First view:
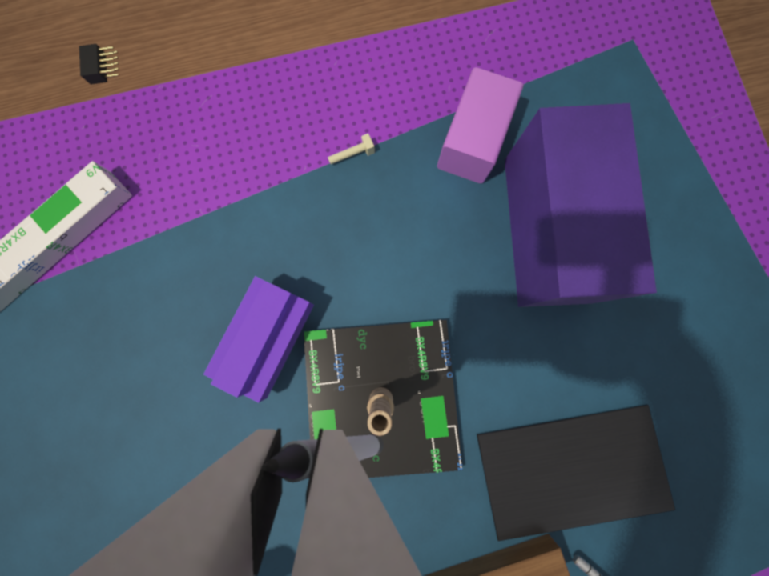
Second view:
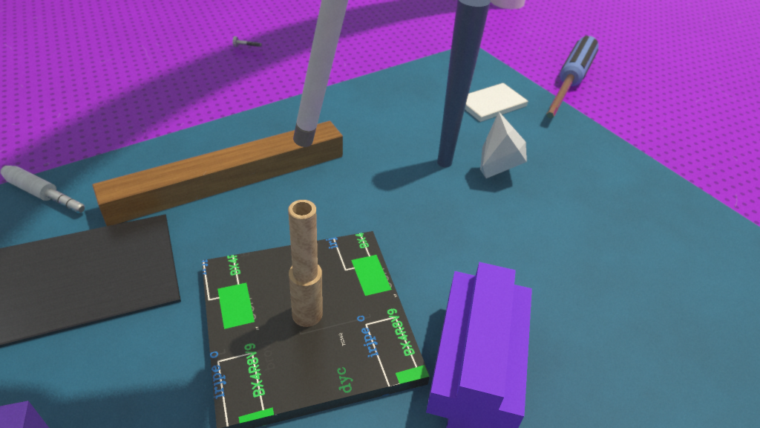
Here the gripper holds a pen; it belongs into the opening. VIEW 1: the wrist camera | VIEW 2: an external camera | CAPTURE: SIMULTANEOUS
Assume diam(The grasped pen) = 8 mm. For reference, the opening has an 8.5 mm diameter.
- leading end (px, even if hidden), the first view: (374, 444)
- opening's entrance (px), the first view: (379, 423)
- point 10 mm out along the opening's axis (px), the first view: (379, 427)
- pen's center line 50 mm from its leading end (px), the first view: (343, 451)
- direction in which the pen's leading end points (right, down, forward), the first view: [0.18, 0.33, 0.93]
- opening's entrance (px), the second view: (302, 208)
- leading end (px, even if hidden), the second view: (302, 141)
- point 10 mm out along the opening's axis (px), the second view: (301, 191)
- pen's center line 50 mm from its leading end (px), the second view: (325, 40)
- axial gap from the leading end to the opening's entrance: 3.62 cm
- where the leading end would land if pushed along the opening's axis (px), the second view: (305, 206)
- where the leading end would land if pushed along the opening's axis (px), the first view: (376, 425)
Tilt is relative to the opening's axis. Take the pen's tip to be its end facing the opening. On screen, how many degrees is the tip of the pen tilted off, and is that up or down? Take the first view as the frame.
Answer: 12°, down
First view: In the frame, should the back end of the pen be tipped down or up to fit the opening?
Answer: down
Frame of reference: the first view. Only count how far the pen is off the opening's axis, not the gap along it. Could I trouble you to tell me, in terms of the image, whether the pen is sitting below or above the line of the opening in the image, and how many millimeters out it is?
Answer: Below, 1.2 mm
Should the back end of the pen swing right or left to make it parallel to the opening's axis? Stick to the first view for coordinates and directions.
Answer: right
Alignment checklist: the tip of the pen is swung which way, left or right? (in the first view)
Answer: right
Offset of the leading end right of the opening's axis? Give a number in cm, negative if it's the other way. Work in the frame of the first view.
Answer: -0.16
